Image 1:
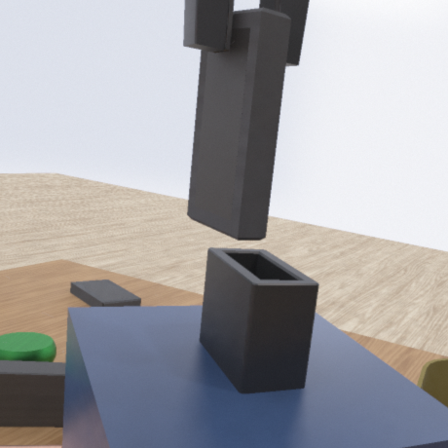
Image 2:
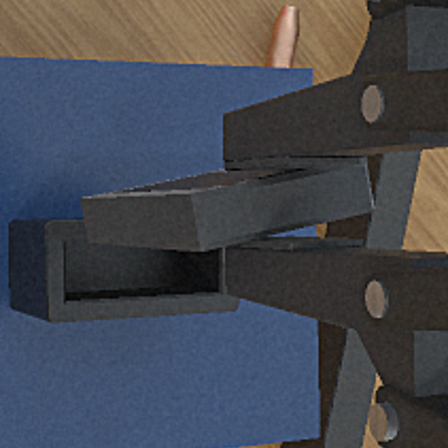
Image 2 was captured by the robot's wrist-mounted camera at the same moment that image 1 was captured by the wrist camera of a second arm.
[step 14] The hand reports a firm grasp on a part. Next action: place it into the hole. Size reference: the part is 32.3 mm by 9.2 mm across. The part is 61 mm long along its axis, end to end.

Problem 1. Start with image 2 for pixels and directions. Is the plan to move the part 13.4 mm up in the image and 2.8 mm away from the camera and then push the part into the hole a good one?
No. That move goes the wrong way. Turn the part 10 deg clockwise, as seen from its rear end. Shift the part 13.4 mm down in the image and 2.8 mm away from the camera. Then guide it straight in.

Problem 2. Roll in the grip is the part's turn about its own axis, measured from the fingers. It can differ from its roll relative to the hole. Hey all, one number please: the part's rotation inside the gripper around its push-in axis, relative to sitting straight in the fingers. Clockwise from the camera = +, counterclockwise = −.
-10°
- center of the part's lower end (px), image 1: (224, 229)
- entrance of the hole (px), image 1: (260, 264)
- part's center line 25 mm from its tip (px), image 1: (232, 145)
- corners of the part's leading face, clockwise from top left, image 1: (191, 219), (211, 220), (259, 240), (238, 240)
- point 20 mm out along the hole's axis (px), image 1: (267, 202)
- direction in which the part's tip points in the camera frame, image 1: [-0.15, 0.96, 0.23]
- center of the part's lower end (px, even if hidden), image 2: (155, 205)
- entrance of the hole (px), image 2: (146, 267)
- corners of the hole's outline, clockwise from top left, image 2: (66, 241), (220, 236), (221, 292), (67, 301)
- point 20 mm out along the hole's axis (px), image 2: (180, 271)
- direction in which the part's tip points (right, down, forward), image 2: [-0.43, 0.02, 0.90]
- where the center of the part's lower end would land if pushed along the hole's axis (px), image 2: (137, 205)
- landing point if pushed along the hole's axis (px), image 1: (220, 264)
